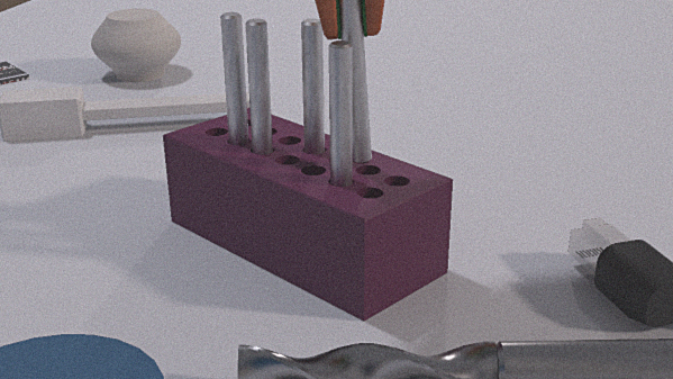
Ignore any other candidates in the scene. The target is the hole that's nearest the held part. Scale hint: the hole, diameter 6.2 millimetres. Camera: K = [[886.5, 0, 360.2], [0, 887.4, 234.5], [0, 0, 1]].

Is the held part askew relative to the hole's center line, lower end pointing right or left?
right
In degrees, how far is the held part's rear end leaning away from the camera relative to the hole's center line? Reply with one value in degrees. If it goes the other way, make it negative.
-1
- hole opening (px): (368, 170)
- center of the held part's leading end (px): (361, 160)
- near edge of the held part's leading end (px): (361, 163)
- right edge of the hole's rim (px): (380, 170)
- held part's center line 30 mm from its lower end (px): (352, 39)
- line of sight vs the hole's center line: 67 degrees
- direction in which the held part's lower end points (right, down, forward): [0.07, 0.88, 0.47]
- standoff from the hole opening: 3 mm
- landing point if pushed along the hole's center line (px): (361, 169)
